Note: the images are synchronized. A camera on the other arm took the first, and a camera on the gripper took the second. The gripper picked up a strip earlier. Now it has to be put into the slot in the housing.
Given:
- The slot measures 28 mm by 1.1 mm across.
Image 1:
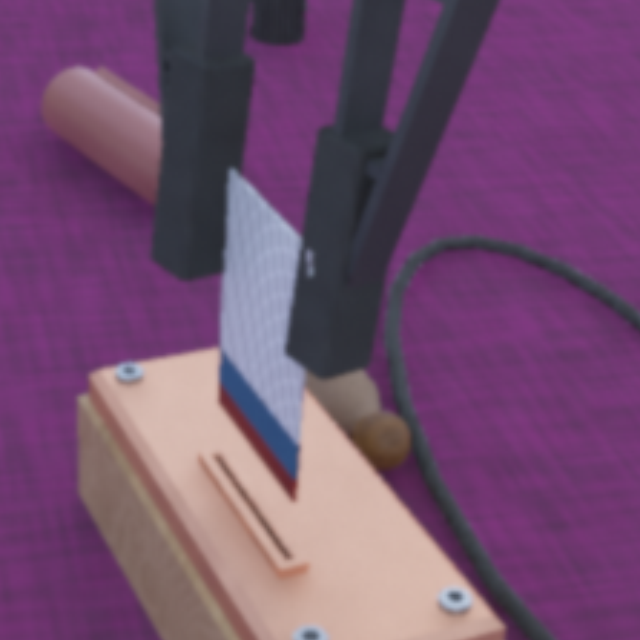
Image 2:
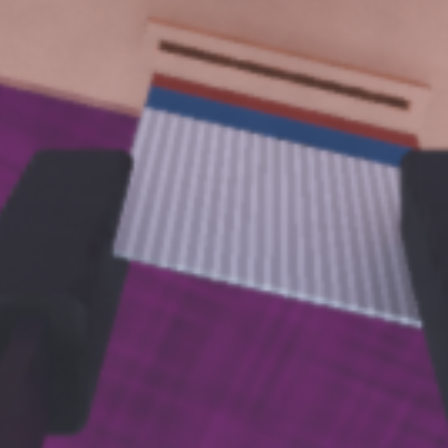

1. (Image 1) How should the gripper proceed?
It's lined up and straight, so push it straight in.

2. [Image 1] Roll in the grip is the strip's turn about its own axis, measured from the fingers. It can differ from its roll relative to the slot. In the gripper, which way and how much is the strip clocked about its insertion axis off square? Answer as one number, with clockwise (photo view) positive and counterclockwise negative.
14°

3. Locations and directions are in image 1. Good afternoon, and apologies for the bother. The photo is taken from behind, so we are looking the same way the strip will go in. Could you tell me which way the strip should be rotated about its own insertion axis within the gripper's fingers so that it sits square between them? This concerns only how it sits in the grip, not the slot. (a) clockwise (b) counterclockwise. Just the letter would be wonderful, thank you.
b
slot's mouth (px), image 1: (251, 503)
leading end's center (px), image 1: (255, 449)
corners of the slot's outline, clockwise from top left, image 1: (212, 454), (219, 453), (293, 556), (286, 558)
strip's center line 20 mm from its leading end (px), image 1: (261, 333)
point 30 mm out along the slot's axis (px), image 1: (260, 333)
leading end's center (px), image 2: (285, 106)
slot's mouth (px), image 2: (284, 76)
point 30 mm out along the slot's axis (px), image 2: (286, 188)
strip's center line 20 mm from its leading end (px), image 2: (286, 186)
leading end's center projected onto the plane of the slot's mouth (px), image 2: (284, 75)
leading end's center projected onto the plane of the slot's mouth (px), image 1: (252, 503)
